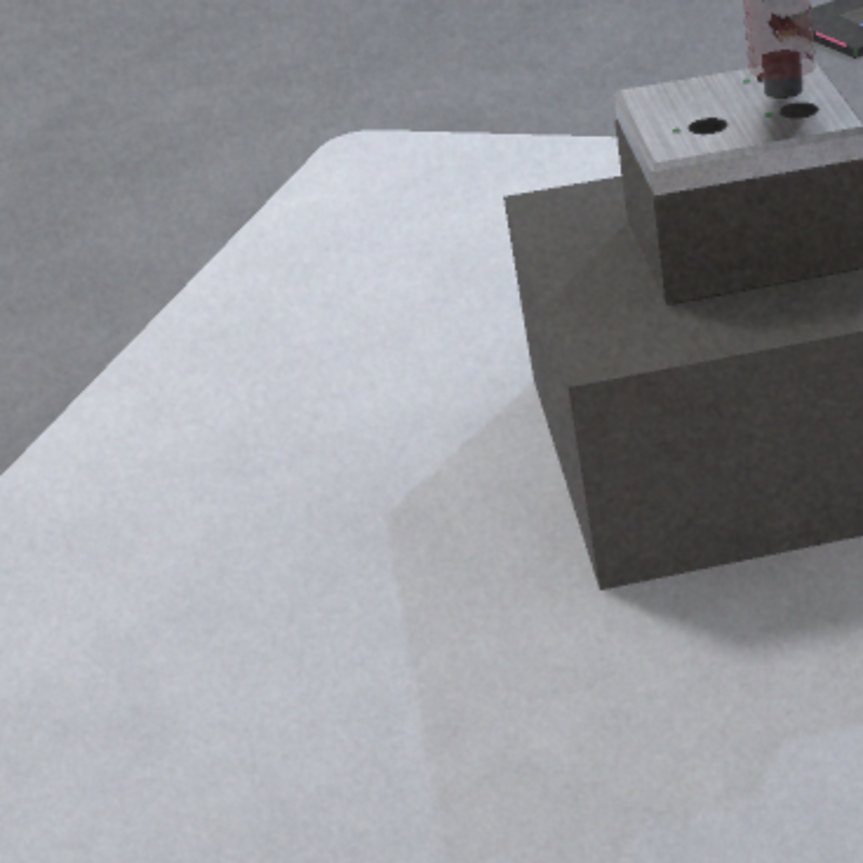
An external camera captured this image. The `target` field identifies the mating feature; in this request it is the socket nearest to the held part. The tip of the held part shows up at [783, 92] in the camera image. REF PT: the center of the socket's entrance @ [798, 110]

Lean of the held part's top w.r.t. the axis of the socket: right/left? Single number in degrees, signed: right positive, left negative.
0
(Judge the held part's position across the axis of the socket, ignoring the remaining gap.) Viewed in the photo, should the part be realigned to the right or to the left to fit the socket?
Right
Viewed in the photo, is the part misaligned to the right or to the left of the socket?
Left
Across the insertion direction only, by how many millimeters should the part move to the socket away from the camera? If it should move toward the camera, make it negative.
-6.9 mm
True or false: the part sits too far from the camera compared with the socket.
True
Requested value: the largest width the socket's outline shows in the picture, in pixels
40 px
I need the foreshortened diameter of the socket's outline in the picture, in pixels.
16 px
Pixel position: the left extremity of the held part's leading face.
[765, 94]
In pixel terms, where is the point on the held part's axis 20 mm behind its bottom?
[777, 12]
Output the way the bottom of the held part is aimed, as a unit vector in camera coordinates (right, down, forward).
[0.08, 0.85, 0.51]
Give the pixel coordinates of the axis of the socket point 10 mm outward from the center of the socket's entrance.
[796, 71]
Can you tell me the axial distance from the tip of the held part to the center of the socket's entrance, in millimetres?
2.0 mm
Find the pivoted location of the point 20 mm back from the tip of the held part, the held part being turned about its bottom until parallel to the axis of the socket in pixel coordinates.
[778, 14]
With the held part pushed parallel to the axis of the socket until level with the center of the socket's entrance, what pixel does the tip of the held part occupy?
[784, 100]
